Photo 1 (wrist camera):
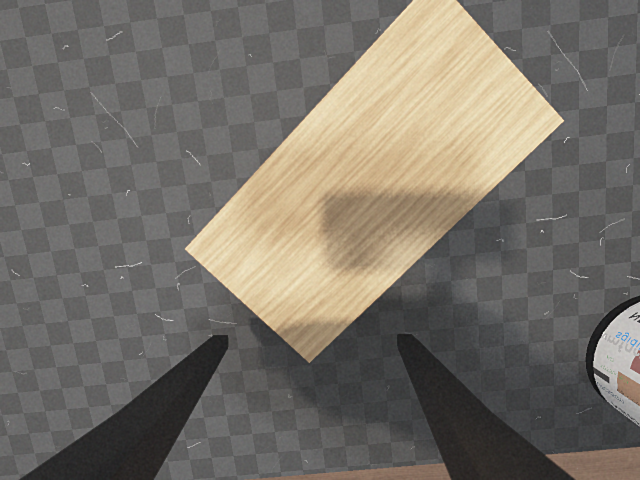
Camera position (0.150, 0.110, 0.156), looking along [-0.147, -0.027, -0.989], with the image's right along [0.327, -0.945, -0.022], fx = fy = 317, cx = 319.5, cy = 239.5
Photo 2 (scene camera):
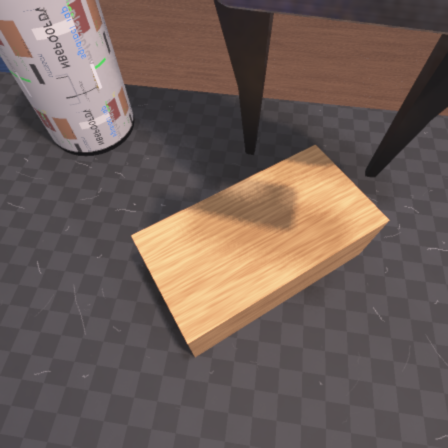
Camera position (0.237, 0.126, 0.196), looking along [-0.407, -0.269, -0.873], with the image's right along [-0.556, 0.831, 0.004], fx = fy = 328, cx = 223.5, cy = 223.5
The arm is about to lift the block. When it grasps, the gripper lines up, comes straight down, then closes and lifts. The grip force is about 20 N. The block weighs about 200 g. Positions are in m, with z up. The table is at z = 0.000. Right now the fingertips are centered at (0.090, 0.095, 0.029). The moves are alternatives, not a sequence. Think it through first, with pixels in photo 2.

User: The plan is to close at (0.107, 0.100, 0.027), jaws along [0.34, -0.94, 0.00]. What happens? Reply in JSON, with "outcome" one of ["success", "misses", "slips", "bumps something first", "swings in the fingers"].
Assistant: Open fingertips: (246, 174) and (360, 196)
Their height above the table: 0.027 m
Way in: clear.
The fingers overlap it by 0.017 m from their tips.
They meet a corner or a slope.
That's too steep for friction to hold.
Answer: {"outcome": "slips"}

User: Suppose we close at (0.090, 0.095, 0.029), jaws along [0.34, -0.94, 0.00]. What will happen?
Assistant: Open fingertips: (254, 152) and (365, 173)
Their height above the table: 0.029 m
Way in: clear.
The fingers overlap it by 0.015 m from their tips.
They meet a corner or a slope.
That's too steep for friction to hold.
Answer: It slips out as the fingers close.
